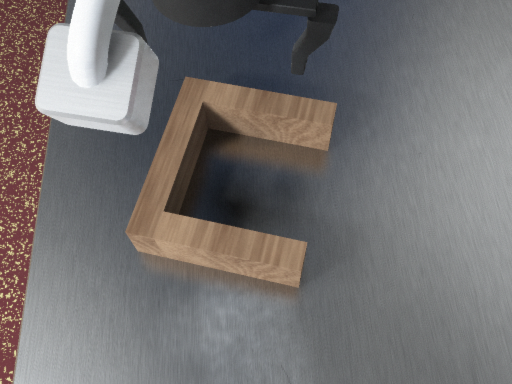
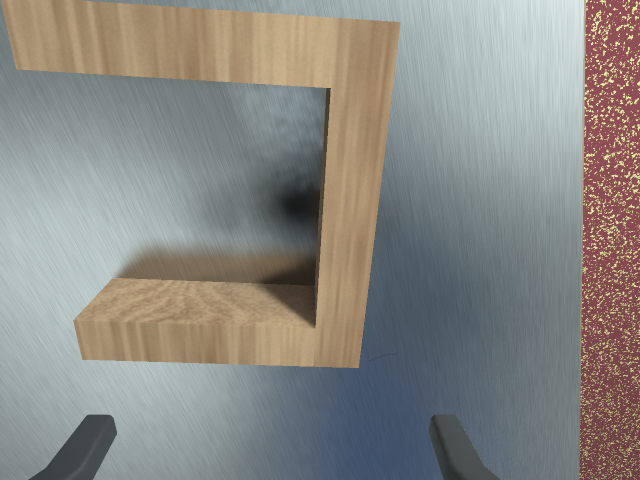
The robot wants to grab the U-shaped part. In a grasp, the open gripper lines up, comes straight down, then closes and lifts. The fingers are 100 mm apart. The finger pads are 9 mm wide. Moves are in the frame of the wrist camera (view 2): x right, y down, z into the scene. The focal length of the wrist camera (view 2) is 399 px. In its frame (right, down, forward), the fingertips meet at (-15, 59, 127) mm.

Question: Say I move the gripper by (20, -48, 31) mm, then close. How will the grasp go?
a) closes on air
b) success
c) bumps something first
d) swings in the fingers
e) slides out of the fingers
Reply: b

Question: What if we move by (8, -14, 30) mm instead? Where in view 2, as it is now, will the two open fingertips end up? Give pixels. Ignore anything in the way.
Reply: (175, 354) and (429, 355)

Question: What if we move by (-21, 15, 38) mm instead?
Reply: (111, 420) and (353, 420)
